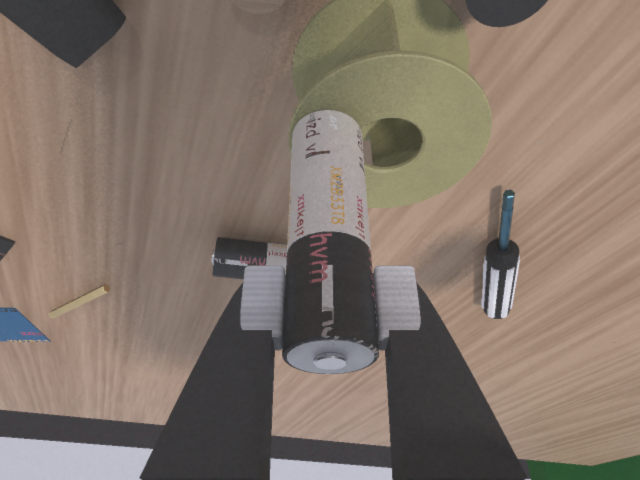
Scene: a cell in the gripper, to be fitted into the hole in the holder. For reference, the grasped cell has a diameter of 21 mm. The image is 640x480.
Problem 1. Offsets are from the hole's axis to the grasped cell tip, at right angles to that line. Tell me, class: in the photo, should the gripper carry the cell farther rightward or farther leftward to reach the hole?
It should carry it farther rightward.
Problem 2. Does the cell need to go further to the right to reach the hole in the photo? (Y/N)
Y
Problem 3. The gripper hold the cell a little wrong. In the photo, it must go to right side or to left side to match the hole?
Right side
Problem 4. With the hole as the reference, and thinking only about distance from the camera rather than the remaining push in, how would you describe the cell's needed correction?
Further from the camera
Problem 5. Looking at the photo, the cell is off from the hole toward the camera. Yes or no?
Yes
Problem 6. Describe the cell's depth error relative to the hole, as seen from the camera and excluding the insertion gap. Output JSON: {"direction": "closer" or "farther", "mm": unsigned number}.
{"direction": "closer", "mm": 7.6}
